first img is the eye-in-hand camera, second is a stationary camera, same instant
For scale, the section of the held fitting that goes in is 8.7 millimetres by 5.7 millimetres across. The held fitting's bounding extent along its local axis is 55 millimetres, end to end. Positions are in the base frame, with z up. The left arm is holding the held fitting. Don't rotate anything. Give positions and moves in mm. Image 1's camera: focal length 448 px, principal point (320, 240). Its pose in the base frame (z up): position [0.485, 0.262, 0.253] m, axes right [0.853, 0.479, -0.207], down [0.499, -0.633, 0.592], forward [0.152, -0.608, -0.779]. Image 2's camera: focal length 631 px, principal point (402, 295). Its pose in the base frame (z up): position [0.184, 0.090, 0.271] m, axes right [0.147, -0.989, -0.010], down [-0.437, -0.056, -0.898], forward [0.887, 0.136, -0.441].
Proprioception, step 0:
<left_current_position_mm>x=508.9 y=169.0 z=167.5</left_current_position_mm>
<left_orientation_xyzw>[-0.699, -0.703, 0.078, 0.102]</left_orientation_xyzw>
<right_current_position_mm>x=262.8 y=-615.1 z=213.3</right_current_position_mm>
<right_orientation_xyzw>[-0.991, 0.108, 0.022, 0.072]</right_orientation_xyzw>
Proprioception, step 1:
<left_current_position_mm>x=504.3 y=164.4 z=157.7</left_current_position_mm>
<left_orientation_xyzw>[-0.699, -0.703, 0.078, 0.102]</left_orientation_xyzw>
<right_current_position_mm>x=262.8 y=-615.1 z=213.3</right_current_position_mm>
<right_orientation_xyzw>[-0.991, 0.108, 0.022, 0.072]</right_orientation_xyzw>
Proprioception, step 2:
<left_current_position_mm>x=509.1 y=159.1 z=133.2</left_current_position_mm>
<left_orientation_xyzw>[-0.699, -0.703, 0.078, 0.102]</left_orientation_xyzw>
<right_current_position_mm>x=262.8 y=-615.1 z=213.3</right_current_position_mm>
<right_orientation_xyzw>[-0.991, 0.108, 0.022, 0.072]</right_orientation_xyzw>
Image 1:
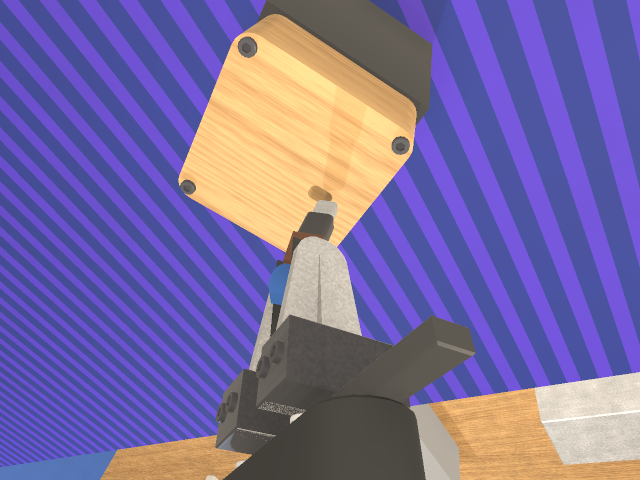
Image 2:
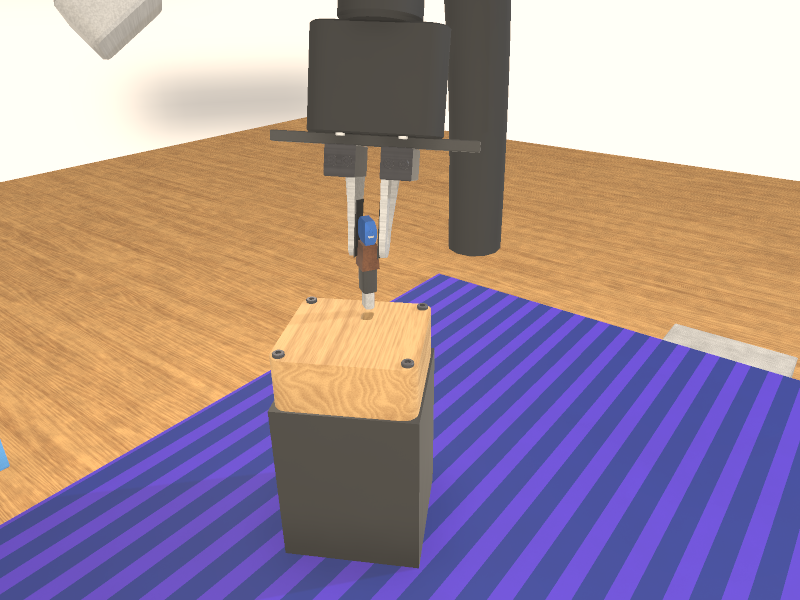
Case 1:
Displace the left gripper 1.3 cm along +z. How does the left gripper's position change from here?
x=0.0 y=0.0 z=13.0
